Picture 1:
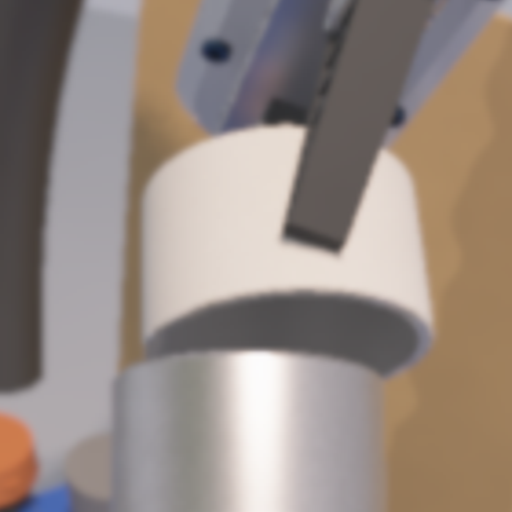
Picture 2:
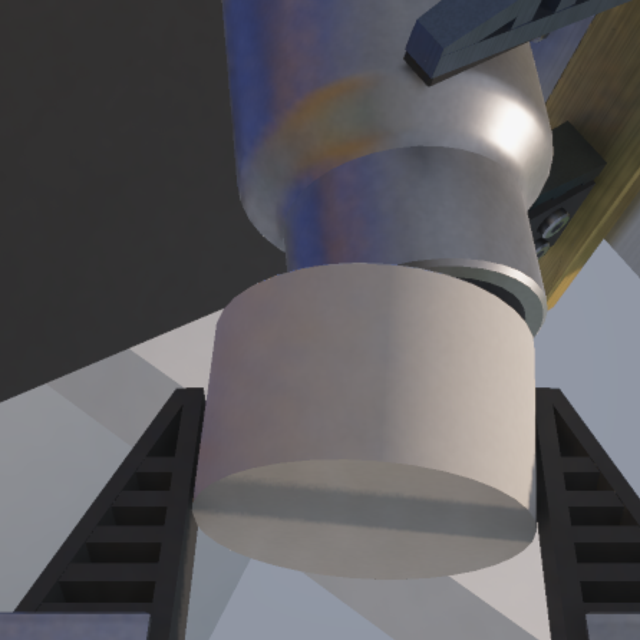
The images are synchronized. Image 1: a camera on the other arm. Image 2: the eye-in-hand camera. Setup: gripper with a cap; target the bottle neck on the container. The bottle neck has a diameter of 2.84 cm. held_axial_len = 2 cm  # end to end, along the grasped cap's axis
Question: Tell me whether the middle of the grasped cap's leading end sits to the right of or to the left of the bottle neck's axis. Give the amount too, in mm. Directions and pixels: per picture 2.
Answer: Left, 5.3 mm
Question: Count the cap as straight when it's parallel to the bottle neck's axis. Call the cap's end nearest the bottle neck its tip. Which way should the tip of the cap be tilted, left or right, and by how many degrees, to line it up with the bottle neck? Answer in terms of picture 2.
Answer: Left, 10 degrees
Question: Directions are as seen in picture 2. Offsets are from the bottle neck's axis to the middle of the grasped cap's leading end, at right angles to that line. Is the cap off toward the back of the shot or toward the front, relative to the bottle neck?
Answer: Toward the front
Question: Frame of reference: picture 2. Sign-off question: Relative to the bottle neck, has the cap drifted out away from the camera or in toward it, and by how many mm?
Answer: In toward the camera, 7.0 mm
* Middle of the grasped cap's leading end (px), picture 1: [289, 352]
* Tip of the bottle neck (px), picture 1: [247, 379]
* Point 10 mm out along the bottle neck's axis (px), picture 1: [247, 289]
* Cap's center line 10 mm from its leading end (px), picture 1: [283, 275]
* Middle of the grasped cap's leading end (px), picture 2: [374, 347]
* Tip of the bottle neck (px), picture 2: [421, 334]
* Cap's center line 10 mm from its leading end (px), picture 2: [369, 435]
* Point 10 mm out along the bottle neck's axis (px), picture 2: [434, 414]
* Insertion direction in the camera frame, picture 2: [-0.12, -0.88, 0.46]
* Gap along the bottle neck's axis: 4.6 mm
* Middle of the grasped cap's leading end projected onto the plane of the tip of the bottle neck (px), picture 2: [369, 310]
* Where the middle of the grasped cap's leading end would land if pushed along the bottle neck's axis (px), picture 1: [289, 392]
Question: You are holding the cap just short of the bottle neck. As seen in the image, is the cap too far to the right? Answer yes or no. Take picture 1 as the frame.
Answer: Yes
